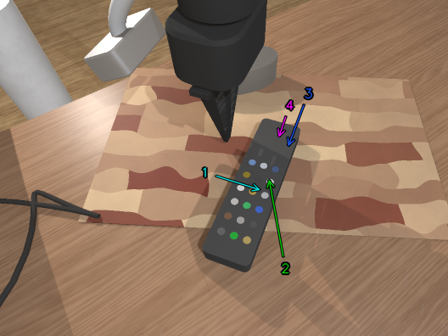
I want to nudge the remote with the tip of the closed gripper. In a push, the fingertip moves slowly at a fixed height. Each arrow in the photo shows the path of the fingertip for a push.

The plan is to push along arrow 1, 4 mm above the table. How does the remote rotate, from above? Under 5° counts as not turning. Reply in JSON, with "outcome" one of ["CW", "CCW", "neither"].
{"outcome": "neither"}

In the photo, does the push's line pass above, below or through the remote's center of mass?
Through it

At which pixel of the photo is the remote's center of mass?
(256, 186)

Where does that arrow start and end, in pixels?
From (216, 175) to (259, 189)
